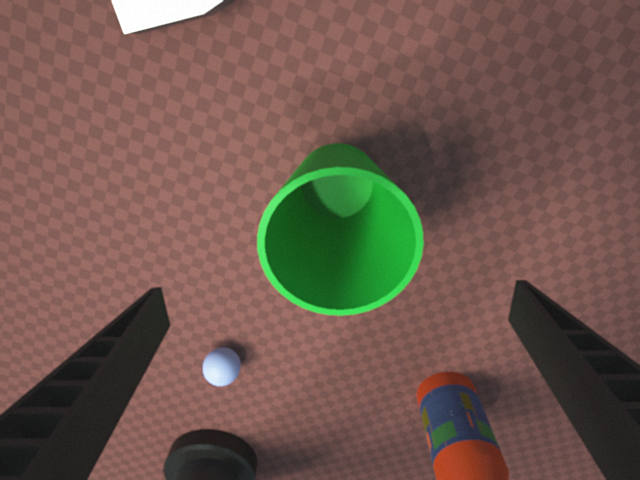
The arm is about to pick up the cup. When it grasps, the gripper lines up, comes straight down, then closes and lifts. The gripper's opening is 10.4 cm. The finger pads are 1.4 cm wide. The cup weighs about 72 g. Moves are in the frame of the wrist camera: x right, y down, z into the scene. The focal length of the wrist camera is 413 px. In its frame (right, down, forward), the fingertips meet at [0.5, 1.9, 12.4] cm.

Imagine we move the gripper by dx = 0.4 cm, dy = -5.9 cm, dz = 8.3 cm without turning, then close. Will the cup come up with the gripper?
No.
